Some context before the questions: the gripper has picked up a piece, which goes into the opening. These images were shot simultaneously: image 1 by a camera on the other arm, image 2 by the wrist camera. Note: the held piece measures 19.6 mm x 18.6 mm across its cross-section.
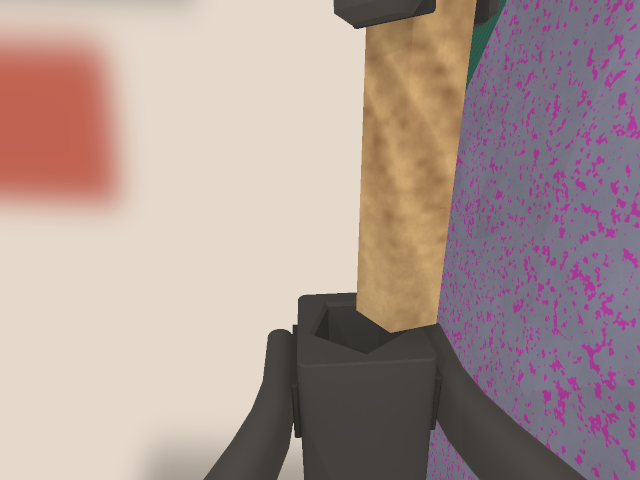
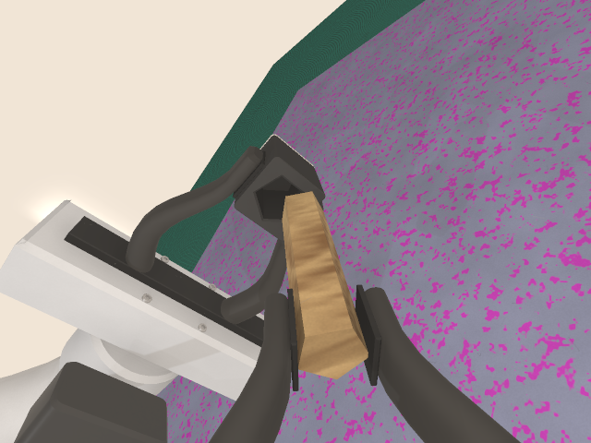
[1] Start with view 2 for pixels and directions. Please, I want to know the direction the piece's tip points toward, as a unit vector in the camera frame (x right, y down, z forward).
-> [-0.08, -0.49, 0.87]
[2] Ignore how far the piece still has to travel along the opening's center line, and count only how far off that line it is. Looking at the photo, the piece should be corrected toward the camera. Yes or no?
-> Yes
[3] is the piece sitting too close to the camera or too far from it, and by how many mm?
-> too far from the camera, 5.6 mm
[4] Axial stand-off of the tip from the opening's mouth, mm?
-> 0.8 mm
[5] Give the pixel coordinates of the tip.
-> [301, 210]
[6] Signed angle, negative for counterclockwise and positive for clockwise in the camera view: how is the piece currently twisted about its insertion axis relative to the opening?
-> 21.2°
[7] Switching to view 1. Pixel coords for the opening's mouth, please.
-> [358, 321]
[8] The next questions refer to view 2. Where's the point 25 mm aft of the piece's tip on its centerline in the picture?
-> [308, 239]
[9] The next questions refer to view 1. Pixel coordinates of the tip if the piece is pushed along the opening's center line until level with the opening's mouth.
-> [396, 312]
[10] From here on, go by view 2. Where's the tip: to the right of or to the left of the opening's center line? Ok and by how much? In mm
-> Right, 9.1 mm
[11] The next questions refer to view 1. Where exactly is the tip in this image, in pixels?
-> [396, 310]
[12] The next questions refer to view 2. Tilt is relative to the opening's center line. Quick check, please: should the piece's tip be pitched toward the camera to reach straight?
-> No
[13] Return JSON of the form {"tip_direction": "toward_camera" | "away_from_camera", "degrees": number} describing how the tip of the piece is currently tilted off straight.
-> {"tip_direction": "toward_camera", "degrees": 2.0}
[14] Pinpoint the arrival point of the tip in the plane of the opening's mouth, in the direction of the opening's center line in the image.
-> [301, 209]
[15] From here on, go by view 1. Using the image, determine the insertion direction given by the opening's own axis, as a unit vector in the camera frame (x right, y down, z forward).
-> [0.03, 0.94, 0.35]
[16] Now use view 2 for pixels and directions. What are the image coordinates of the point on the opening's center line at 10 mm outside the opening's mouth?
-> [281, 211]
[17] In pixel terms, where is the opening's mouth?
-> [280, 201]
